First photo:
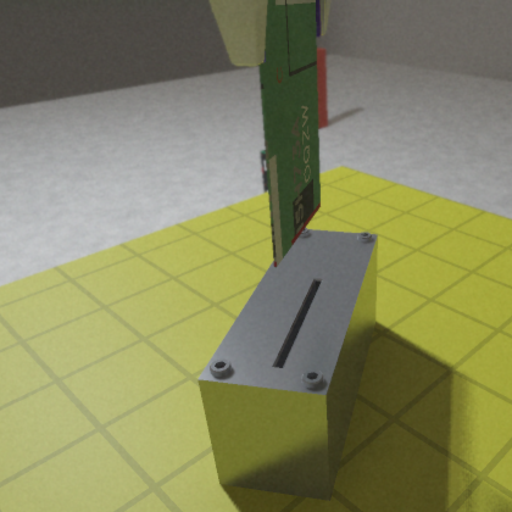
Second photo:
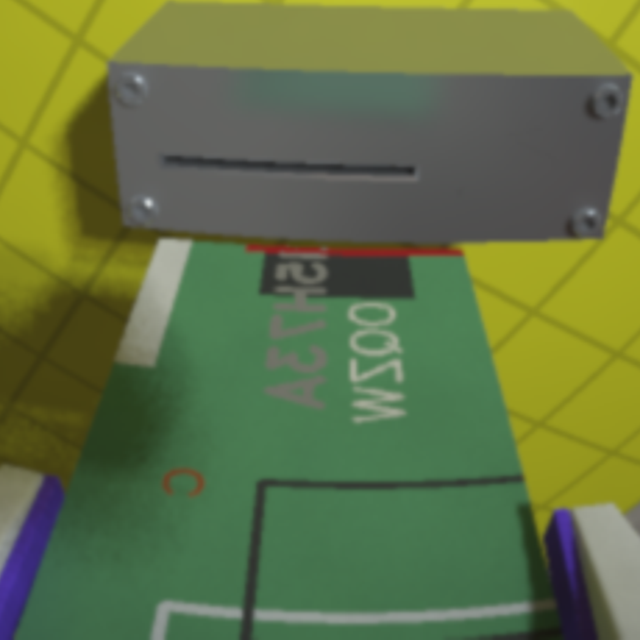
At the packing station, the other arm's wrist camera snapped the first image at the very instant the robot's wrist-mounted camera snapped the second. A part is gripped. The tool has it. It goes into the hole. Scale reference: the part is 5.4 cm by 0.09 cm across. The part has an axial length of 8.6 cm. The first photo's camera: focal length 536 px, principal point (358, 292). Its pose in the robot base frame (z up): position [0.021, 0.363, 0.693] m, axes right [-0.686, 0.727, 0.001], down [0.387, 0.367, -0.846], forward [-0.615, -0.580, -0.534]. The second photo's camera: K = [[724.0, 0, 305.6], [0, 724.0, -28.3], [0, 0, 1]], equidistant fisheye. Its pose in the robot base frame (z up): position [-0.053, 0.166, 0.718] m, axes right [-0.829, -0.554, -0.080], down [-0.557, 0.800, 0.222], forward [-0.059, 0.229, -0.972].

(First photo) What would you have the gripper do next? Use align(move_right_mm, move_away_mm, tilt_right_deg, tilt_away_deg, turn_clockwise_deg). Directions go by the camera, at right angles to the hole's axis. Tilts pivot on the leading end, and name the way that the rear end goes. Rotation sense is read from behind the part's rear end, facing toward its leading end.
align(-1.8, -7.5, -1, -3, -1)
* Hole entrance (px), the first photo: (300, 317)
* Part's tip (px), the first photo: (300, 233)
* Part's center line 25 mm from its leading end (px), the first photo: (297, 162)
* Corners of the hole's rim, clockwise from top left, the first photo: (315, 279), (321, 279), (282, 366), (274, 365)
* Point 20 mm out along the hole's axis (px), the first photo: (297, 270)
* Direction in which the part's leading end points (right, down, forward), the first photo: [-0.01, 0.87, 0.49]
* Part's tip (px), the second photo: (311, 249)
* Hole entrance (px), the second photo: (285, 169)
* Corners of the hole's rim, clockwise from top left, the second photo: (160, 156), (415, 168), (415, 178), (160, 166)
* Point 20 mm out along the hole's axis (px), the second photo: (274, 218)
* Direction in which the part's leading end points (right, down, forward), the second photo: [0.03, -0.22, 0.97]
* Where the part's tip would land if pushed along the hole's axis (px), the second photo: (321, 168)
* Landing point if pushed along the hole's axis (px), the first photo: (304, 306)
